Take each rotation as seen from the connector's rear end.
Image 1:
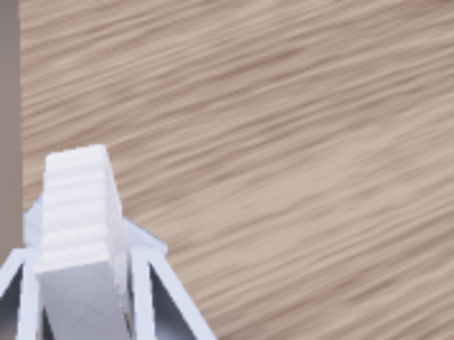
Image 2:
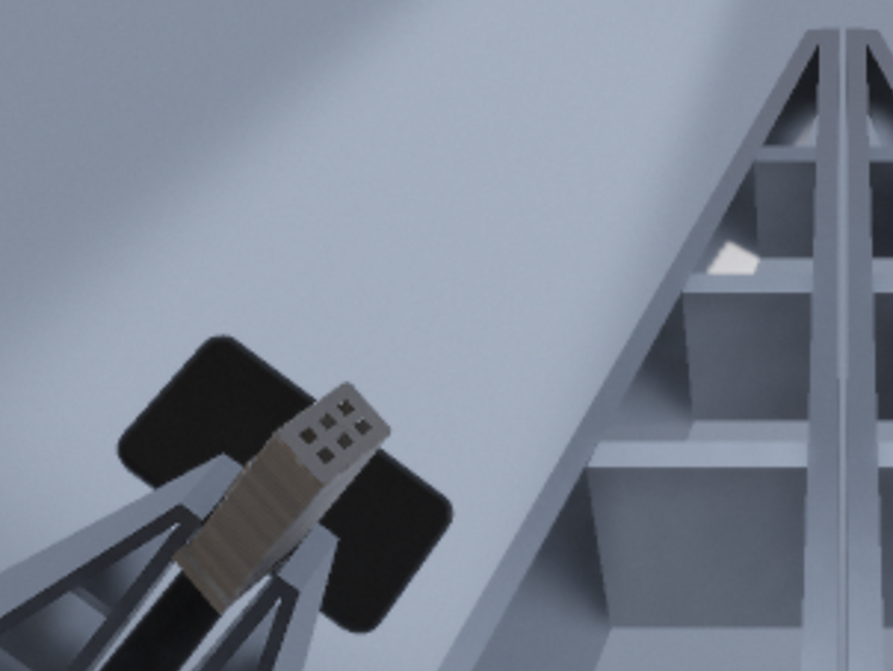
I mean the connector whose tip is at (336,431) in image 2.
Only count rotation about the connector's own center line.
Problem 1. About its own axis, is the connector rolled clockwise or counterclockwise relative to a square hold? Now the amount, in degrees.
counterclockwise, 13.0°
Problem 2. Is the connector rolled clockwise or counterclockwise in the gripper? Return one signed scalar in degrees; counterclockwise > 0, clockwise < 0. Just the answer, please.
13.0
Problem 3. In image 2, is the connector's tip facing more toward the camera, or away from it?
toward
